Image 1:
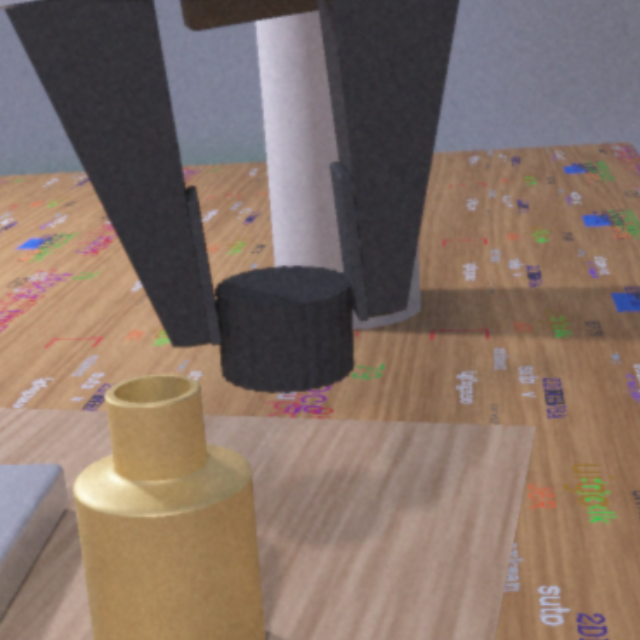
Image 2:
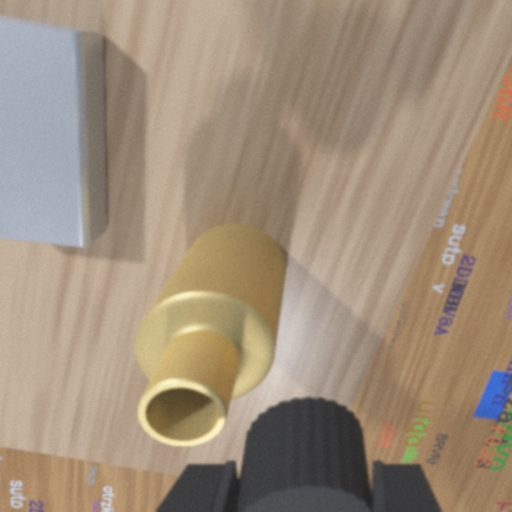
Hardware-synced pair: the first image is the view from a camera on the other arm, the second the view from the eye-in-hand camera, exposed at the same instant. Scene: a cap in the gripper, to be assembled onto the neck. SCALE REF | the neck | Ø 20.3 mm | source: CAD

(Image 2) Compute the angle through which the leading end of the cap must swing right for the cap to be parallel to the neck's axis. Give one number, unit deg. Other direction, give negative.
1
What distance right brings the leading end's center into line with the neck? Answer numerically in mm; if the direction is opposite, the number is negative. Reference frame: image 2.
-29
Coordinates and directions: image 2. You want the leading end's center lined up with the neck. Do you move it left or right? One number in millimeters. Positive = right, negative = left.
-29
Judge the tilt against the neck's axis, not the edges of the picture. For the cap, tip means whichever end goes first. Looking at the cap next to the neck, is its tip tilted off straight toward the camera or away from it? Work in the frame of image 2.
Its tip is tilted off toward the camera.
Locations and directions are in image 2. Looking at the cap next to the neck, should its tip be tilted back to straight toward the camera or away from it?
Its tip should be tilted back away from the camera.
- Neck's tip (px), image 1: (152, 389)
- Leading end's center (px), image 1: (287, 368)
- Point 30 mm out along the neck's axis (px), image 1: (137, 249)
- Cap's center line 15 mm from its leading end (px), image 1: (283, 298)
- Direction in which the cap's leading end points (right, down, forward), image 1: [0.07, 0.93, 0.37]
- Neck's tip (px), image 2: (182, 414)
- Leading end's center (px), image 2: (305, 439)
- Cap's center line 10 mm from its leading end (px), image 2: (304, 487)
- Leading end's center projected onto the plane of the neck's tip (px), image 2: (305, 424)
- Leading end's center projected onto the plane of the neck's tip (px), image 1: (288, 385)
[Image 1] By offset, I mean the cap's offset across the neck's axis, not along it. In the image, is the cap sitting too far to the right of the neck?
Yes
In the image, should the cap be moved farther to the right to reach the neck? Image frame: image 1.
No
